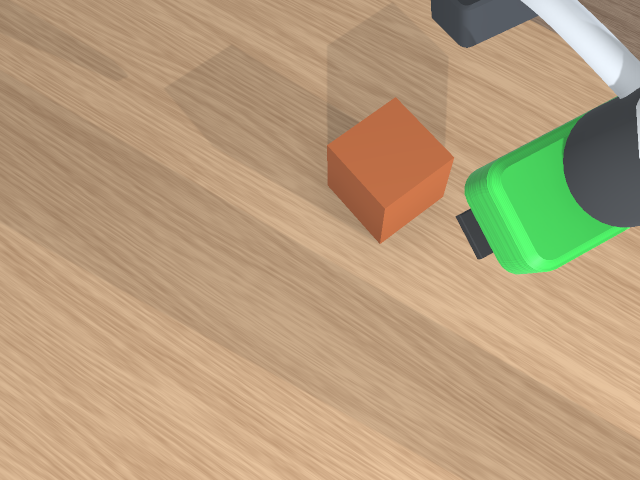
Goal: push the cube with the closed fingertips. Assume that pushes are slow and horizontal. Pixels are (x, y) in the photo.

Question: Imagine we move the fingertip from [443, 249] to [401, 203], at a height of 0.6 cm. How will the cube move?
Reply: It slides along with almost no turn.
